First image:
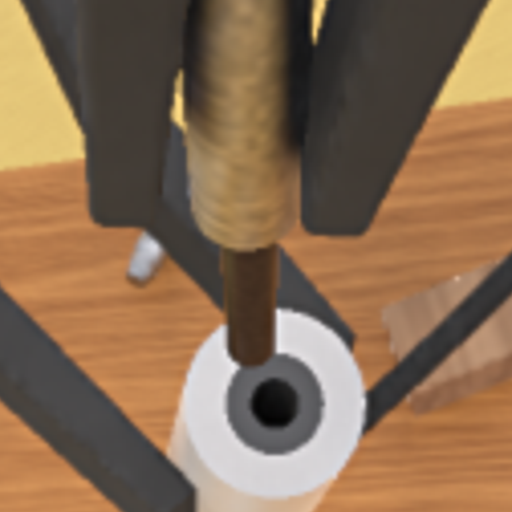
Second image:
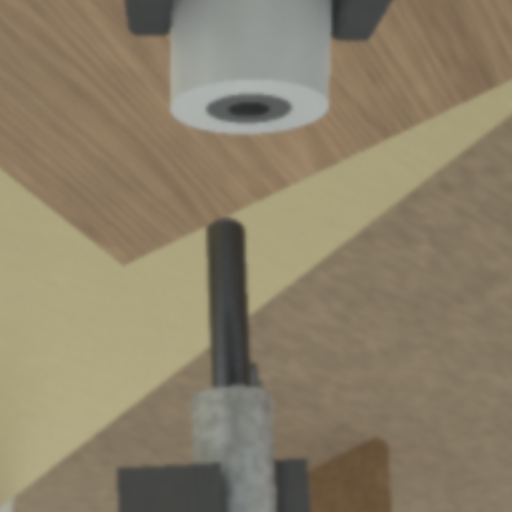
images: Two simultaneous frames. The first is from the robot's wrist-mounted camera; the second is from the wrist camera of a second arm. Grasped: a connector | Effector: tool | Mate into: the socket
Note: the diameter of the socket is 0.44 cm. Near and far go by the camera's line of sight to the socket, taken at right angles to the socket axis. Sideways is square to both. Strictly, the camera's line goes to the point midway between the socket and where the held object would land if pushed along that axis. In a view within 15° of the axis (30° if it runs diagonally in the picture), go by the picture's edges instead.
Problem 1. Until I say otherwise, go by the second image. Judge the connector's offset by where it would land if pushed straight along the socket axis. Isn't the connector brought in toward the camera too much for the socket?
Yes
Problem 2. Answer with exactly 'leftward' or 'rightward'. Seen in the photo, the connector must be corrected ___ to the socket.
rightward
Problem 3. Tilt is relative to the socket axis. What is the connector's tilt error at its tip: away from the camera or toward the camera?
The tip is off by 14° away from the camera.
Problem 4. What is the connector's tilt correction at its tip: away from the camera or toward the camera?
The tip needs 14° toward the camera.
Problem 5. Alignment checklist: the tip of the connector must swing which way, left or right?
right
